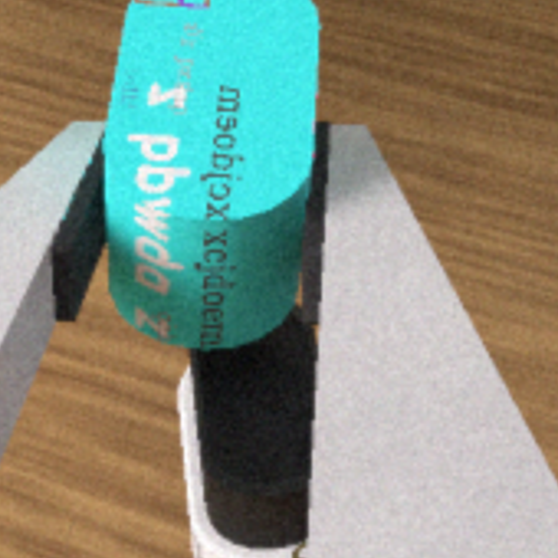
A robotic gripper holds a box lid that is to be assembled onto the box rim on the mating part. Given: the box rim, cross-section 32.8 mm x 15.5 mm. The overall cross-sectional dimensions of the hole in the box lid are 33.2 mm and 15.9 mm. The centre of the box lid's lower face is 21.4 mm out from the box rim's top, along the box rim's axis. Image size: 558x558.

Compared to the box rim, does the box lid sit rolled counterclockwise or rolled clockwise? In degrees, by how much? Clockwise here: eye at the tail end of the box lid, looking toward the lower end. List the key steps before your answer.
Across its lower end, its midline runs from [119, 206] to [303, 219]
Matched to the box rim, that would run from [118, 218] to [302, 207]
So it's rolled about 10° clockwise
Answer: 10° clockwise

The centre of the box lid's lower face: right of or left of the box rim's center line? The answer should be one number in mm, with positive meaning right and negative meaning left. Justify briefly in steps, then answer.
Lower end at [211, 212], box rim at [259, 387]
Gap along the axis ≈ 21.4 mm
Pushed straight on, it lands at [221, 351]
Its miss has a component of 36.2 px left
Scale that way ≈ 8.41 px/mm
Offset = 36.2 / 8.41 = 4.3 mm
Answer: -4.3

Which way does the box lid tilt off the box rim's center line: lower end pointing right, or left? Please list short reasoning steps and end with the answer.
Lower end at [211, 212]
20 mm back along its center line: [216, 86]
If it were straight, that would be at [201, 65]
The difference has a component of 14.2 px right
At about 9.58 px/mm, that's 14.2 / 9.58 = 1.5 mm
Its tail end leans asin(1.5 / 20) = 4° that way, so its lower end points left
Answer: left

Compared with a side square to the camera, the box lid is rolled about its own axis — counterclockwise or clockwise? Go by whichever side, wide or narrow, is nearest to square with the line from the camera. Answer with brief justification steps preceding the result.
Across its lower end, its midline runs from [119, 206] to [303, 219]
Square to the camera, that would run from [118, 209] to [303, 215]
So it's rolled about 3° clockwise
Answer: clockwise

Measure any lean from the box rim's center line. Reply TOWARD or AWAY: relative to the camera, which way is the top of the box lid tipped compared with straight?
TOWARD

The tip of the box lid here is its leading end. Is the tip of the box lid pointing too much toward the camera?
No

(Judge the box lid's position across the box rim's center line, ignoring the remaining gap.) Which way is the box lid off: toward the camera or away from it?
Away from the camera, 6.7 mm.
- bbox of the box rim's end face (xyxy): [188, 294, 336, 495]
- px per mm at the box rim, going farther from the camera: 6.1
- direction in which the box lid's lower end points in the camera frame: [-0.09, 0.71, 0.70]
